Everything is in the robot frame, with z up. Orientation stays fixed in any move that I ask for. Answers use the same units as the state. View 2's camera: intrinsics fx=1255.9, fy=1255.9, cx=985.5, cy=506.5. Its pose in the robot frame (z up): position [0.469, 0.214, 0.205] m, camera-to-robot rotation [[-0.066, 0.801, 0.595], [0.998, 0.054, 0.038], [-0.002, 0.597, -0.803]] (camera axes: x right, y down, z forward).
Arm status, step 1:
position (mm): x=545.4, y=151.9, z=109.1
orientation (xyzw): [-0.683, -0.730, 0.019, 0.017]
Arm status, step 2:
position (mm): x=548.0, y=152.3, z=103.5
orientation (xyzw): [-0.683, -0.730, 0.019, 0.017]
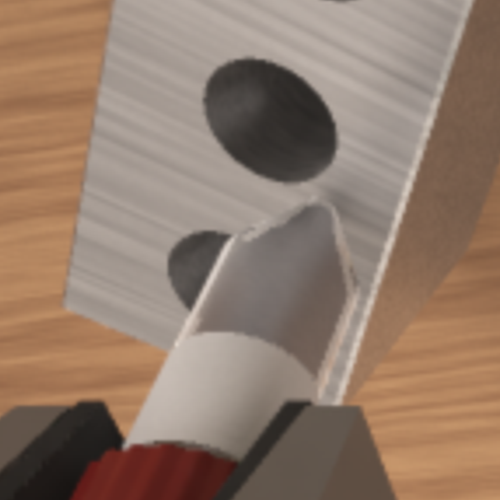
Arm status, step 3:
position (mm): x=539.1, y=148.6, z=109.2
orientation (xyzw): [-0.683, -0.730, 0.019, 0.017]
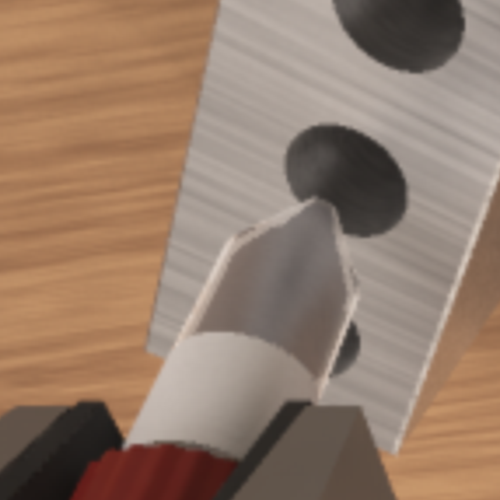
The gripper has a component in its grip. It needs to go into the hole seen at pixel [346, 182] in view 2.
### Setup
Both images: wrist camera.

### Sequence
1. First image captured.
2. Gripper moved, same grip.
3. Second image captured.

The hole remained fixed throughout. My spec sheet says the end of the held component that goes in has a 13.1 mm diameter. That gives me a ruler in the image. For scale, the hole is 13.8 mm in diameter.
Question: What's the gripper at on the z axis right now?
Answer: 109.2
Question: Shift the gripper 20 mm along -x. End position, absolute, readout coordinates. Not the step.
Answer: x=519.1, y=148.6, z=109.2
